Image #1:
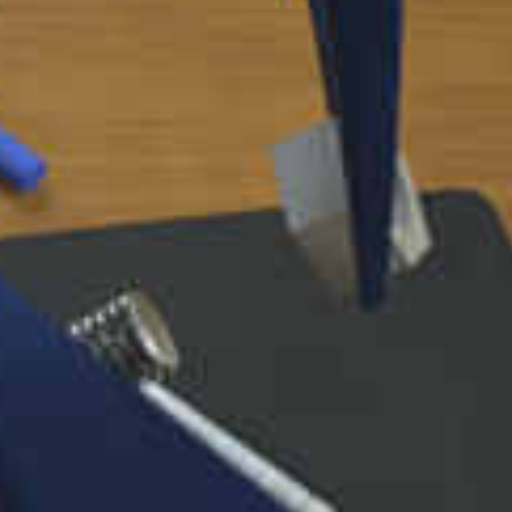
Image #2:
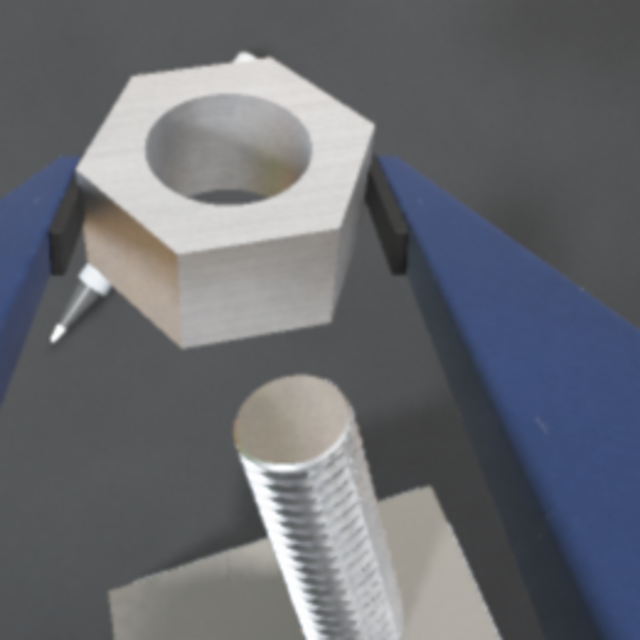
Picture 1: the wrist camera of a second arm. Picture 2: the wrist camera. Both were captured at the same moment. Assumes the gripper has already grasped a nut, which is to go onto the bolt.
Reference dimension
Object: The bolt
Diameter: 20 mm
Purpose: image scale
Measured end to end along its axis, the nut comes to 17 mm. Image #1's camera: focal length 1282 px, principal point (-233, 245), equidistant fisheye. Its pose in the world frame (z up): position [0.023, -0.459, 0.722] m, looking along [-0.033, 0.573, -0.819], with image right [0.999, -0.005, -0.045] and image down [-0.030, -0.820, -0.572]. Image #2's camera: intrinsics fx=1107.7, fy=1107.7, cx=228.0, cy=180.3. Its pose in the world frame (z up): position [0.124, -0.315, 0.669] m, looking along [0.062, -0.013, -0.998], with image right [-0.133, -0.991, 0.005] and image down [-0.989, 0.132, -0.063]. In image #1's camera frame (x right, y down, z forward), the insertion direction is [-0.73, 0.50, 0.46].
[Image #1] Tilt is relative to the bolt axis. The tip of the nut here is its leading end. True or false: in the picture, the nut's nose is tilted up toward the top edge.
True
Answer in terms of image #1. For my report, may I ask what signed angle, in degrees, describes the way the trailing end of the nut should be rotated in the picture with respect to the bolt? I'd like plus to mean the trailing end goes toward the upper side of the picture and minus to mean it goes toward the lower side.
+6.1°
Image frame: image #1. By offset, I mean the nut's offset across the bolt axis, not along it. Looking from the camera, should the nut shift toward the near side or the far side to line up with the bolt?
Far side
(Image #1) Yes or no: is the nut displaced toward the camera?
Yes
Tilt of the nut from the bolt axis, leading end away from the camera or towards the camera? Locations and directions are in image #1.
away
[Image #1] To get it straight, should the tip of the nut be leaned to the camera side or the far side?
Lean it 13.8° to the camera side.
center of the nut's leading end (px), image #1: (316, 213)
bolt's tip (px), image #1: (155, 329)
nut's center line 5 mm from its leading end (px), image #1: (337, 204)
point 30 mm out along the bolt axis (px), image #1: (275, 259)
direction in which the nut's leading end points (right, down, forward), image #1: [-0.64, 0.37, 0.67]
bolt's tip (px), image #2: (291, 418)
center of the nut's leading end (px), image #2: (228, 242)
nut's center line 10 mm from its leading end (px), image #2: (228, 188)
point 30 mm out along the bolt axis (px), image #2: (249, 281)
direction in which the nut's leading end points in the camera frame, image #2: [0.00, 0.72, 0.69]
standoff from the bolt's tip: 42.8 mm
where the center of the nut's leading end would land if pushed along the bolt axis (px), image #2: (293, 449)
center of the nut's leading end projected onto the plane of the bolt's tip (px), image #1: (141, 316)
